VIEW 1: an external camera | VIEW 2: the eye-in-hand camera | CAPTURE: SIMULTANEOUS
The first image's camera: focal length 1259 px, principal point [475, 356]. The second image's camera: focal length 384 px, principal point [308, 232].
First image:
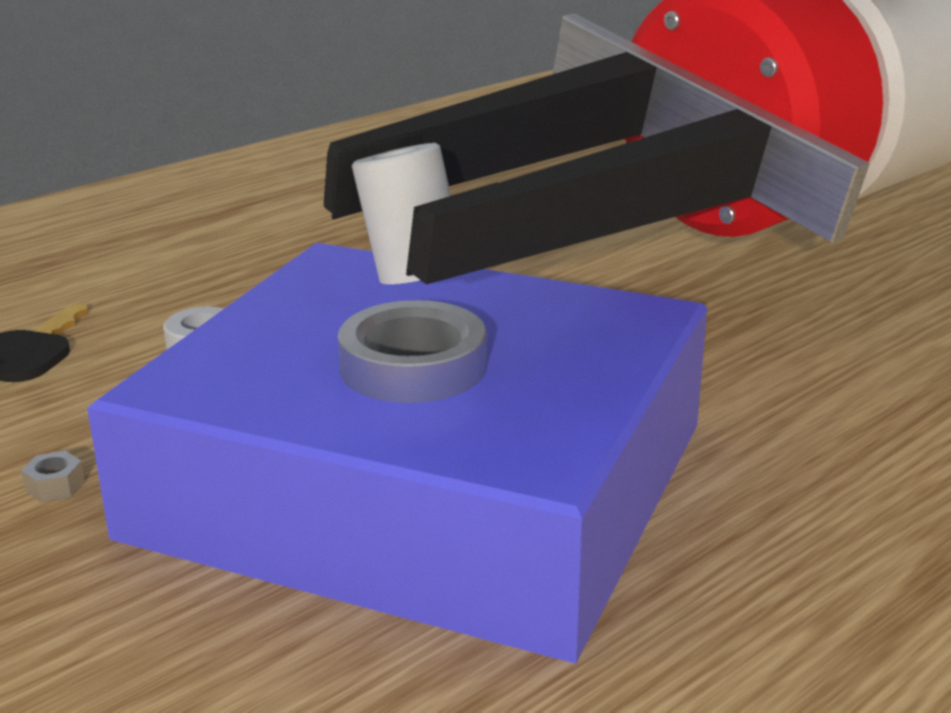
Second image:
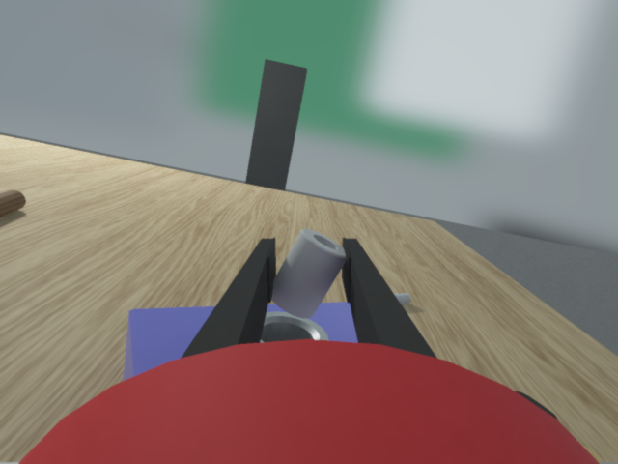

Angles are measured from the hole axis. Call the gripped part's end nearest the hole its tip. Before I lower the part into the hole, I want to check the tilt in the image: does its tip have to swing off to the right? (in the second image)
Yes
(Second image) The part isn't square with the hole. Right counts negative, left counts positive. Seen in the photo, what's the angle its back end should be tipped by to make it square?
17°
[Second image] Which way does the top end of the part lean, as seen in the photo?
Right
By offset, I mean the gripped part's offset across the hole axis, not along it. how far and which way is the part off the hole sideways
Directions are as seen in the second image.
1 mm left
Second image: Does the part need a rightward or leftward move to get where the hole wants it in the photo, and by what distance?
Rightward, 1 mm
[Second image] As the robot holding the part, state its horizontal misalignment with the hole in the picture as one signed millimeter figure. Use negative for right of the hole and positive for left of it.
+1 mm
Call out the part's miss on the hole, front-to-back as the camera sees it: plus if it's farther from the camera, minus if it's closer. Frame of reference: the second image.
-3 mm
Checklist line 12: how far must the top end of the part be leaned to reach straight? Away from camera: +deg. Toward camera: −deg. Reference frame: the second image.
-2°
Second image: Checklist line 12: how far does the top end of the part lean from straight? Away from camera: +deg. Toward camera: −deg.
2°
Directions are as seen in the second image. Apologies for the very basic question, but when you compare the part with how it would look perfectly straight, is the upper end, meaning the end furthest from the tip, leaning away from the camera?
Yes
